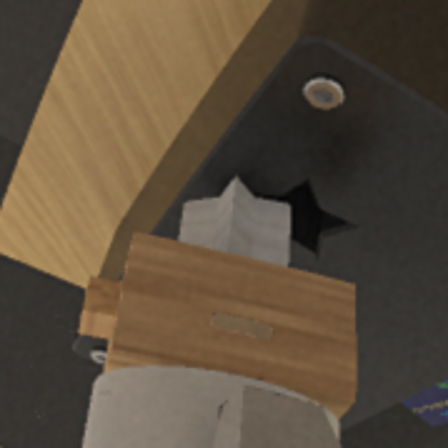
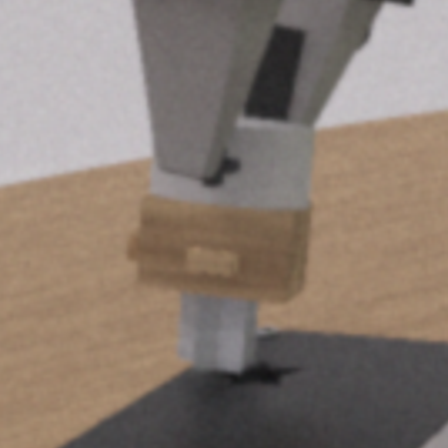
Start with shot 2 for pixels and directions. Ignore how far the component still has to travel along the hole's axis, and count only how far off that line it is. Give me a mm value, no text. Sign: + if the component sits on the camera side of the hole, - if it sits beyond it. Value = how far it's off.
-2
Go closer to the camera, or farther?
Closer.
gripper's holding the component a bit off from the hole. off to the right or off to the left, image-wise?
to the left
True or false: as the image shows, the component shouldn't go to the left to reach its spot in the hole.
True
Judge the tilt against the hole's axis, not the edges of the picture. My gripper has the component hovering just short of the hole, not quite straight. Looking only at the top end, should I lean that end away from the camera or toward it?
Toward the camera.
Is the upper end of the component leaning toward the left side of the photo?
No
